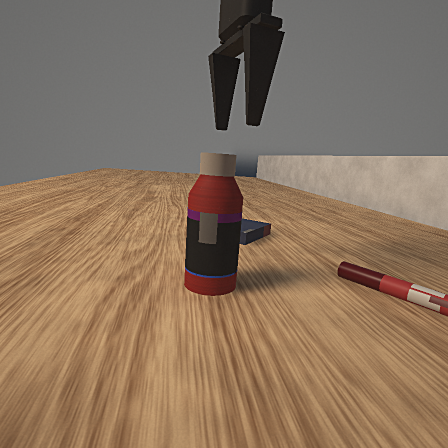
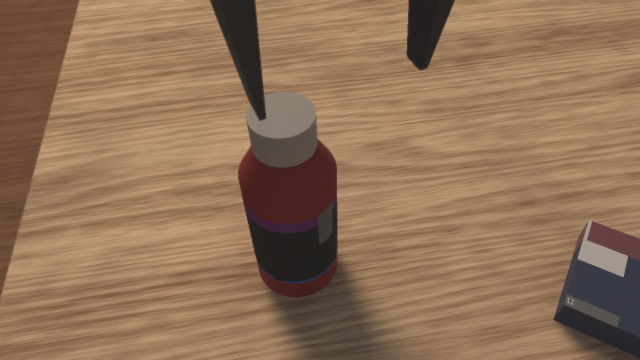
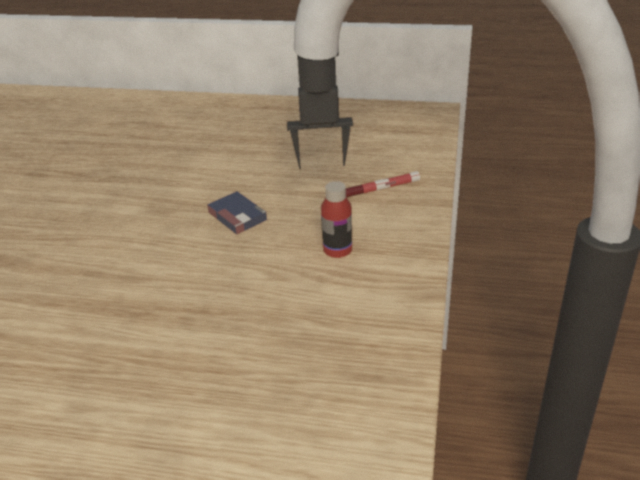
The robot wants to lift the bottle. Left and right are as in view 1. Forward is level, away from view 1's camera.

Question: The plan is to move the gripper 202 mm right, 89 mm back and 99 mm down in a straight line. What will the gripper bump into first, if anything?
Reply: Nothing
